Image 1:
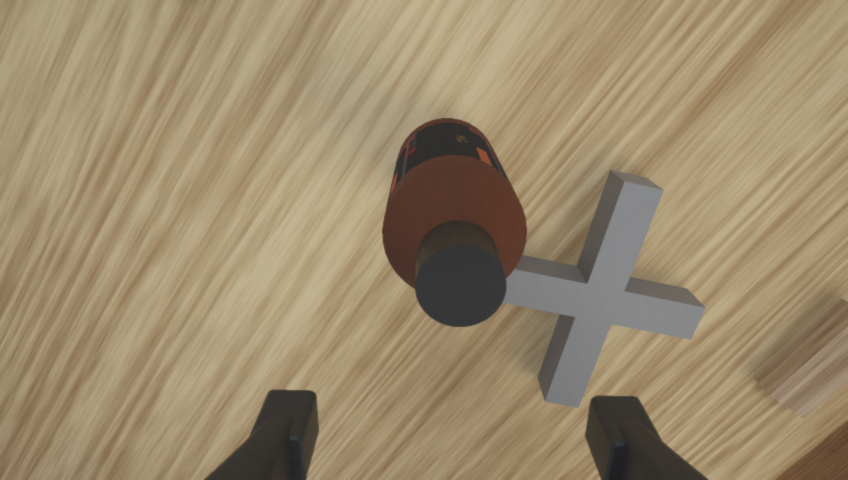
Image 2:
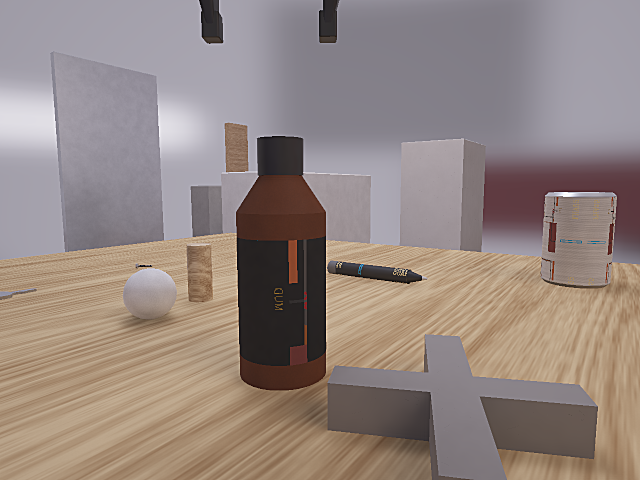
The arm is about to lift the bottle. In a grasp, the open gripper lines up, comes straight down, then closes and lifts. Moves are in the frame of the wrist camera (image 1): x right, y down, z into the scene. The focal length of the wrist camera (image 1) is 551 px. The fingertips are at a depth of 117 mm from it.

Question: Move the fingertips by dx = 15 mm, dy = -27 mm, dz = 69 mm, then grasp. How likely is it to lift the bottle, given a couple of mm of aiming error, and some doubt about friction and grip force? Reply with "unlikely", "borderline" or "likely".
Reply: likely

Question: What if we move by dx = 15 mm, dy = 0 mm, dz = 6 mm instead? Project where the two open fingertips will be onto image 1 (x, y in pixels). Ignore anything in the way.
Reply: (391, 404) and (647, 408)
